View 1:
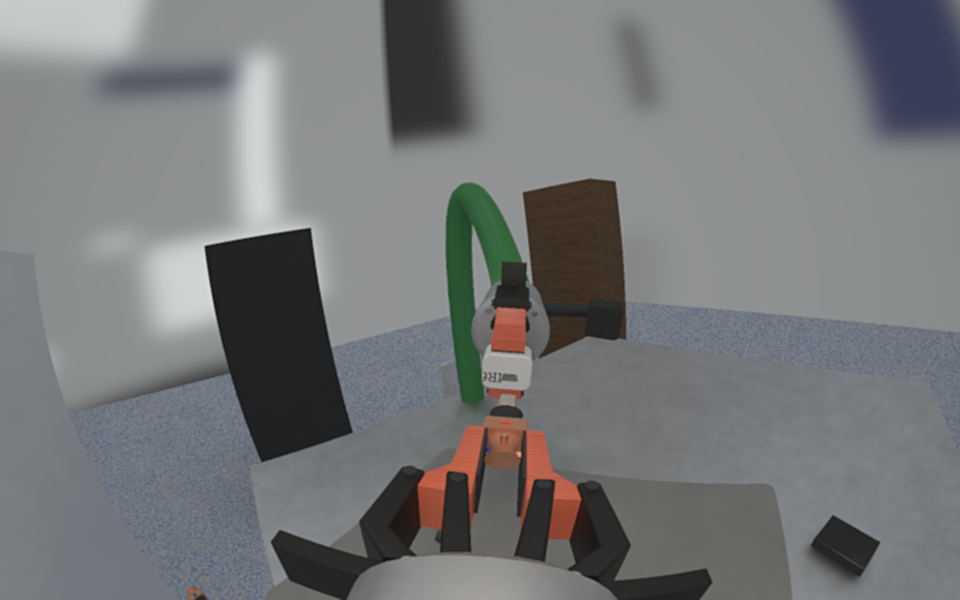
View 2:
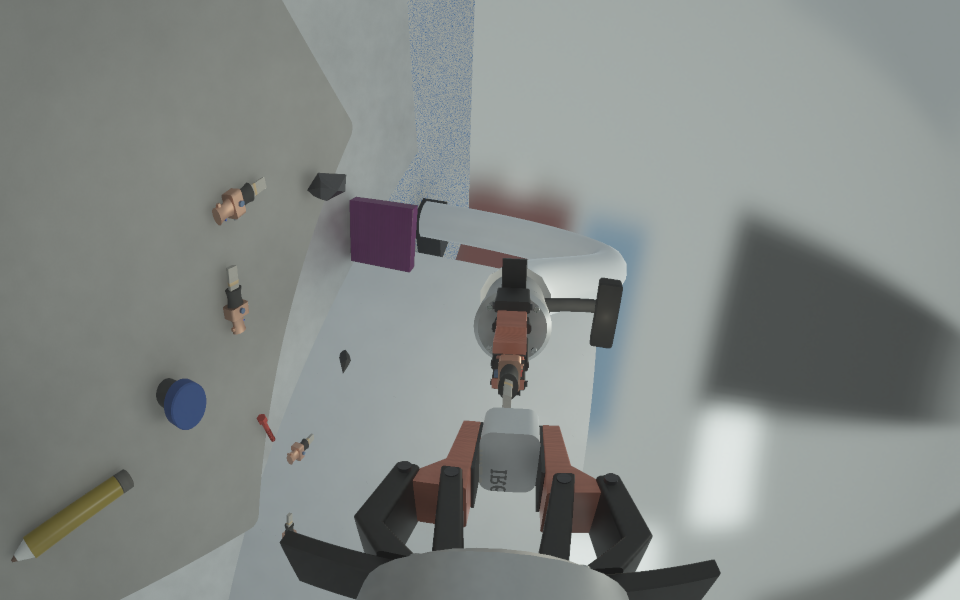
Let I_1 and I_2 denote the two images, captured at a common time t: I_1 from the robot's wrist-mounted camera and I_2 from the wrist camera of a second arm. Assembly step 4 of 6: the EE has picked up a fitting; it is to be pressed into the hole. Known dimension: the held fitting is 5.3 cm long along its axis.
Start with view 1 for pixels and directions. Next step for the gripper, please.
It's lined up and straight, so guide it straight in.

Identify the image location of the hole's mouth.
(509, 377)

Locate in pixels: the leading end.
(508, 397)

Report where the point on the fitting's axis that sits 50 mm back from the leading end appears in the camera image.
(502, 455)

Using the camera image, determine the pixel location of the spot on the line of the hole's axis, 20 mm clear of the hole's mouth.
(508, 393)

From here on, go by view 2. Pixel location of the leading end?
(506, 403)

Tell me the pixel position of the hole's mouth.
(503, 432)

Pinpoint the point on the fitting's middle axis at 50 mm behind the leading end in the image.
(510, 363)

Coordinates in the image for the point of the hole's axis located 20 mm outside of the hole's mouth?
(506, 409)

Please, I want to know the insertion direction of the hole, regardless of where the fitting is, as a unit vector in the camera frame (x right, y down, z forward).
[-0.11, 0.22, -0.97]

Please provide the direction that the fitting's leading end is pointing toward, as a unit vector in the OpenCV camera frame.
[-0.11, 0.22, -0.97]

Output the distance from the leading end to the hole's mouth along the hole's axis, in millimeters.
26 mm

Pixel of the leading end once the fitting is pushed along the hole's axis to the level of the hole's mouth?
(503, 432)

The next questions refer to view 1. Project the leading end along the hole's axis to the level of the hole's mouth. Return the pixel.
(509, 377)
